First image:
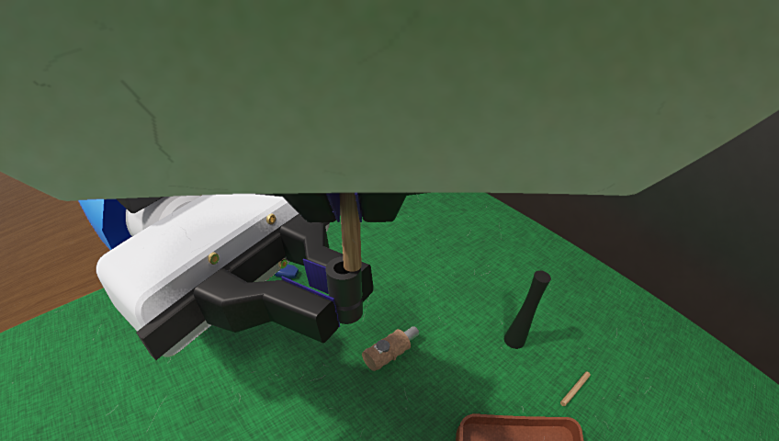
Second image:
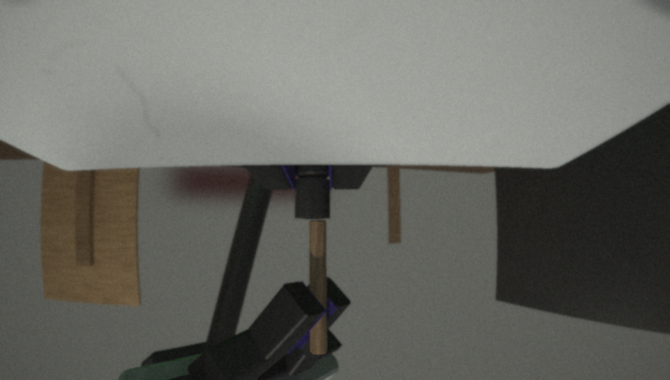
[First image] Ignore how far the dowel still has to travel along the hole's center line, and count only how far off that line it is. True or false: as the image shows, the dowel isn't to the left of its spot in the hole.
True
